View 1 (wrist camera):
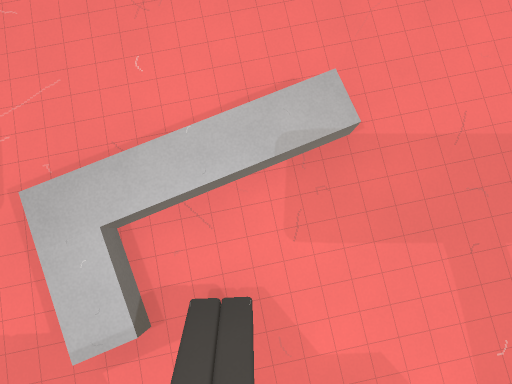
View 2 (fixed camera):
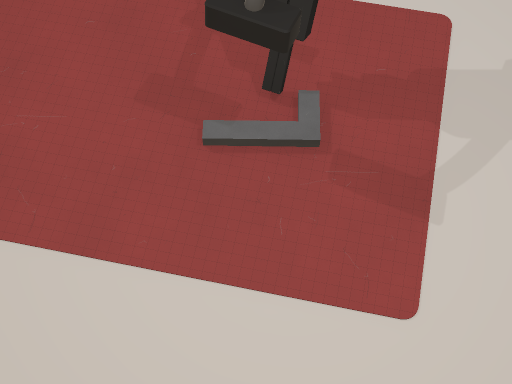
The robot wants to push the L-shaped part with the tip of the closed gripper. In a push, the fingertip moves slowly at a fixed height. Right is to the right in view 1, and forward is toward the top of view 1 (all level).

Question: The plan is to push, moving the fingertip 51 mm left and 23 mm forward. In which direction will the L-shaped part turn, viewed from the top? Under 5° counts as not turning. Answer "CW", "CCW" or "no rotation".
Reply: CW

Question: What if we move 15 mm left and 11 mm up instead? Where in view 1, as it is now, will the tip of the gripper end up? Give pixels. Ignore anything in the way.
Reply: (156, 320)

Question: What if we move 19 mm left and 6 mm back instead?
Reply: (155, 334)
